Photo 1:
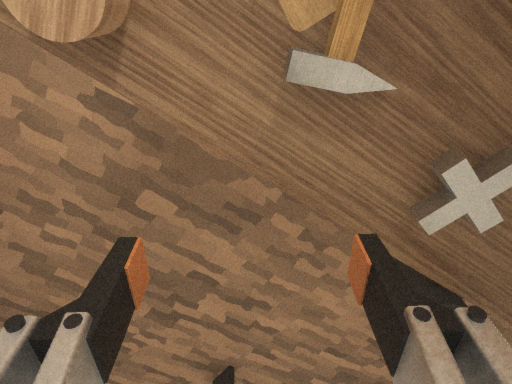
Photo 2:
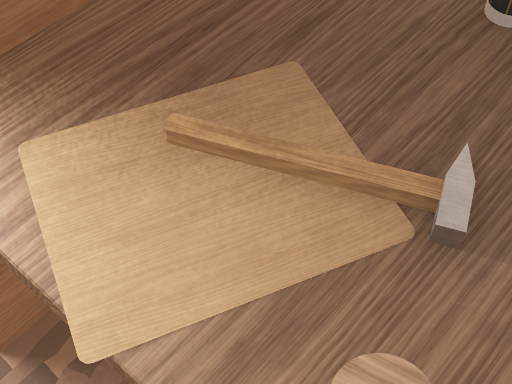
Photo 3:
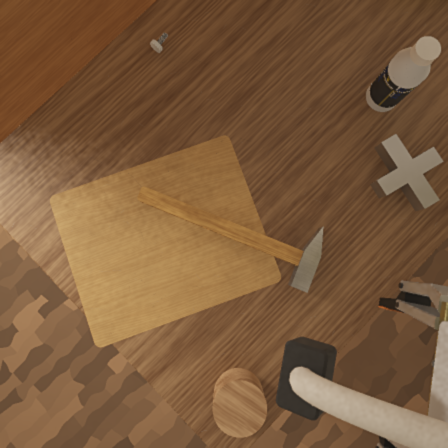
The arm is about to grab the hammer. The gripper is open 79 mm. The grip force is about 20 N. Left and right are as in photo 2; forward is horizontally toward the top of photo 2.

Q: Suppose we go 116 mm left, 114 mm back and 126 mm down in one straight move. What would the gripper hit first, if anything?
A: Nothing
